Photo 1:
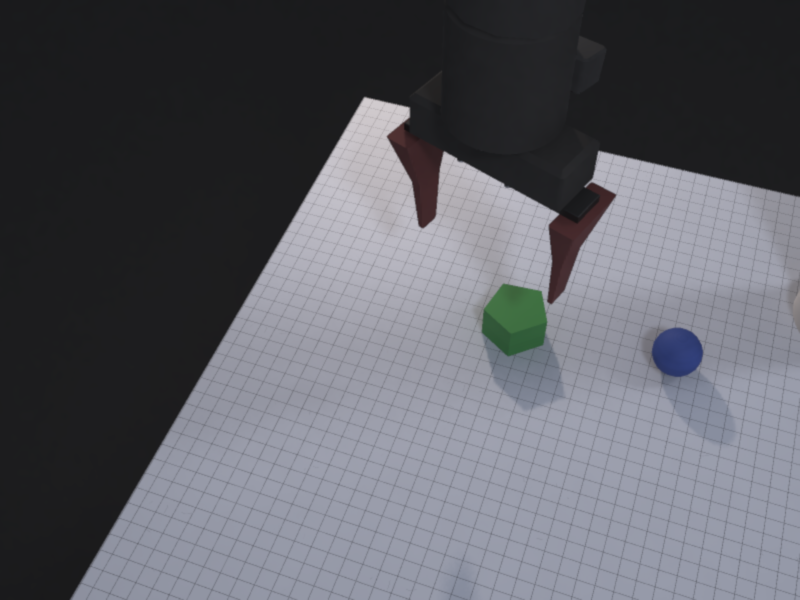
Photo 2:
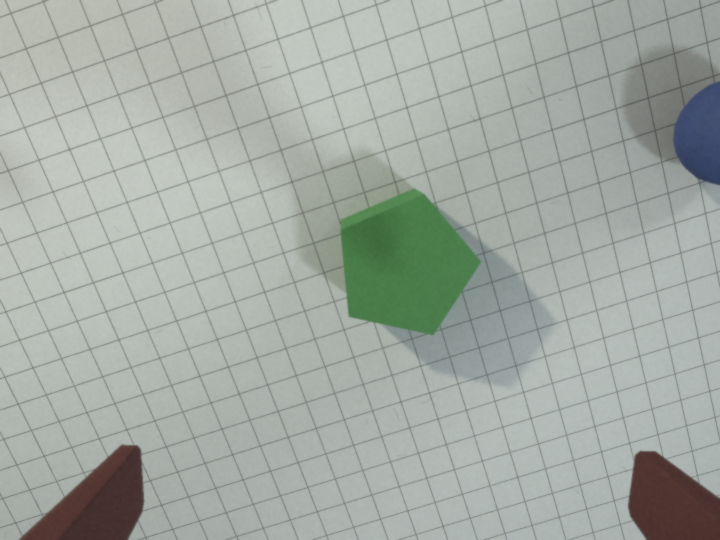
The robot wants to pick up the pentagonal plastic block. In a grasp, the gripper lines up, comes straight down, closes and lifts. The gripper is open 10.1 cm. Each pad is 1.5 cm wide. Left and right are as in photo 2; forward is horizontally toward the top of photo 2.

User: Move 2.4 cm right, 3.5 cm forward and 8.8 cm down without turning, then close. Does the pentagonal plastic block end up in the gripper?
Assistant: Yes
